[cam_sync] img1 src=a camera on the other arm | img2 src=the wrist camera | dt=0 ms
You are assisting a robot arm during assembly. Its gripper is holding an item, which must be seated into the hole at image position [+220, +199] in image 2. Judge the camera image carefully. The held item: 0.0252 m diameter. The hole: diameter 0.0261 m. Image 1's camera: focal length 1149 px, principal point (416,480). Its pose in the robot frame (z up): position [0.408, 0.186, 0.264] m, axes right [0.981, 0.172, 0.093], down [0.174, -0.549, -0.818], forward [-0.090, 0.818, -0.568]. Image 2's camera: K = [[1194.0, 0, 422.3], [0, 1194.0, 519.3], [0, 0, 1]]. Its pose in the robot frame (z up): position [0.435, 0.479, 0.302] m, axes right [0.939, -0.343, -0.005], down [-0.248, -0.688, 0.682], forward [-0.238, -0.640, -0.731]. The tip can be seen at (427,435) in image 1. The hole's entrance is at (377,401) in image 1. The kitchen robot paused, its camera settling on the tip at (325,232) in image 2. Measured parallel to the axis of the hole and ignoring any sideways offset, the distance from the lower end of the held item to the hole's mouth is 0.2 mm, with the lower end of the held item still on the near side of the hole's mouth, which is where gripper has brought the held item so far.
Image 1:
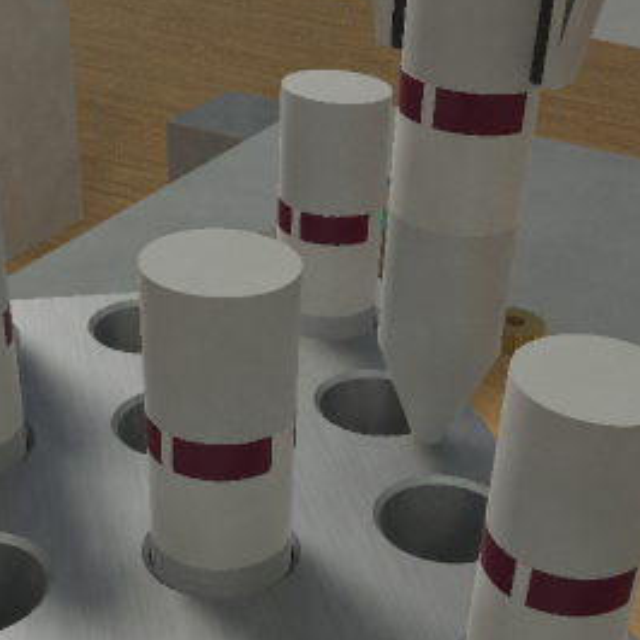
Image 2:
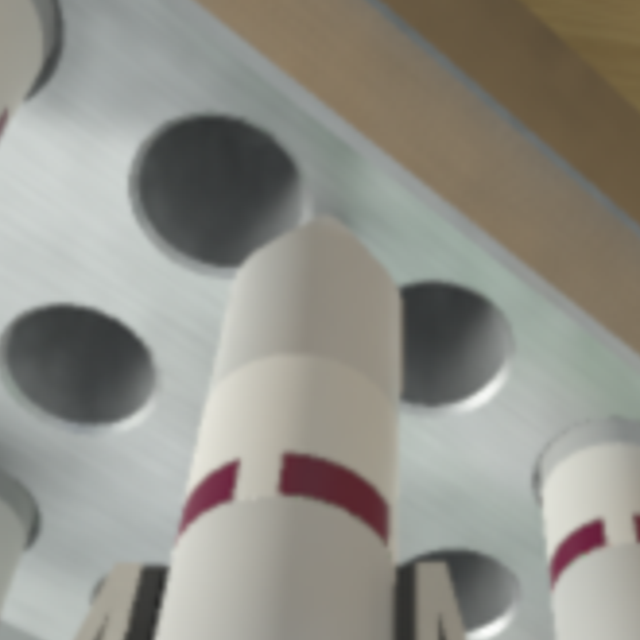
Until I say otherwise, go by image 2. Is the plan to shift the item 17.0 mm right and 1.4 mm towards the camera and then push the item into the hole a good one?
Not yet. That move goes the wrong way. Shift the item 17.0 mm left and 1.4 mm towards the camera. Then guide it straight in.
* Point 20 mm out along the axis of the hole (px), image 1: (384,321)
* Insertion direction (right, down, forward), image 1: [-0.09, 0.82, 0.57]
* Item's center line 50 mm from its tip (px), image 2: (302,428)
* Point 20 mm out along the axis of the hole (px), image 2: (202,266)
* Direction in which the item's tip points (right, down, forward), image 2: [0.00, -0.68, 0.73]
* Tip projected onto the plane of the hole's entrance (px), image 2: (325,231)
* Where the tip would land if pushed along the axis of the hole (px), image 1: (427,436)
